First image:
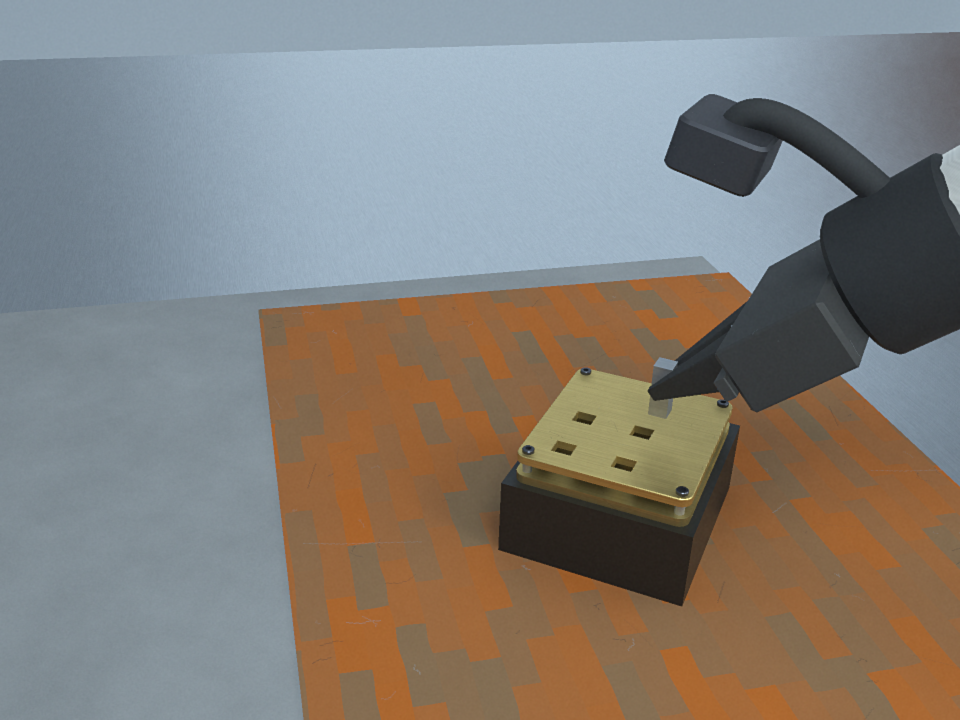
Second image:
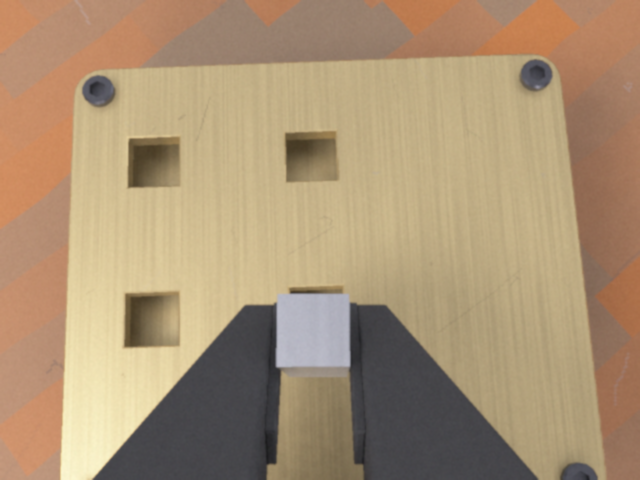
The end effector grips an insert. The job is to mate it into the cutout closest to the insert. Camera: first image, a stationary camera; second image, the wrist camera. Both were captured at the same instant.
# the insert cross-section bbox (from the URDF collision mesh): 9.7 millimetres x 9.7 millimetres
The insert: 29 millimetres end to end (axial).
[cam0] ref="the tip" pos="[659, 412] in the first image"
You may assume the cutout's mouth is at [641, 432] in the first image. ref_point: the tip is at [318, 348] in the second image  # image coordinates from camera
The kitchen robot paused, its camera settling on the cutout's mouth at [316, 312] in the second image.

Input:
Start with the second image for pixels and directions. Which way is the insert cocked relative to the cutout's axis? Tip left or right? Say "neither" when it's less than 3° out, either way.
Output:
neither
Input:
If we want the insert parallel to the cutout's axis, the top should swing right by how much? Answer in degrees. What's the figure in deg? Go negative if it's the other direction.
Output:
1
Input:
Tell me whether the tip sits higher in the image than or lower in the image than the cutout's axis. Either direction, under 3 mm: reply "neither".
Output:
lower
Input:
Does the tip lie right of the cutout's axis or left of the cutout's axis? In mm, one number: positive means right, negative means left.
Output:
0
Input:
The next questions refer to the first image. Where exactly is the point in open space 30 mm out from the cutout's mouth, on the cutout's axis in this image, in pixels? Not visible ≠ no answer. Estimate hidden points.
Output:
[647, 382]
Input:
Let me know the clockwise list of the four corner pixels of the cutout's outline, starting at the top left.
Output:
[635, 425], [654, 429], [648, 439], [629, 434]
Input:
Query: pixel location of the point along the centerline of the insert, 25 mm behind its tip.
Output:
[665, 370]
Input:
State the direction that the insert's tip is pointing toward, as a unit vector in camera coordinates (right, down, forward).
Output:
[-0.02, 0.87, 0.50]
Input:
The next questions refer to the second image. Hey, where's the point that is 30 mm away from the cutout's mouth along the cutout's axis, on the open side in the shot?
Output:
[315, 287]
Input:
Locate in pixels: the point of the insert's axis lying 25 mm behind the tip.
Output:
[314, 333]
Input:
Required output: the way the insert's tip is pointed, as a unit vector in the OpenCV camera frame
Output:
[0.03, 0.22, 0.98]
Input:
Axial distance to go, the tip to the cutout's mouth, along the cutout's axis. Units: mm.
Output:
15 mm
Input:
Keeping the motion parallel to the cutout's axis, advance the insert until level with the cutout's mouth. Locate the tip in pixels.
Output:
[318, 354]
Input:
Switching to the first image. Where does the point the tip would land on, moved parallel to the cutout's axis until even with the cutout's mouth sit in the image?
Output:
[656, 435]
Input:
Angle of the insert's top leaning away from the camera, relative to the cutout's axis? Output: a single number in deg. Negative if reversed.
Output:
-1
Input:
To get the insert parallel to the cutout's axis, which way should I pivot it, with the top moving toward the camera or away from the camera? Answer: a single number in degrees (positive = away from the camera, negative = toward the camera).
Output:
1
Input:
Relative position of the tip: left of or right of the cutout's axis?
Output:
right
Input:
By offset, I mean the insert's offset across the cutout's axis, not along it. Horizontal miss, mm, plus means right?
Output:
8 mm
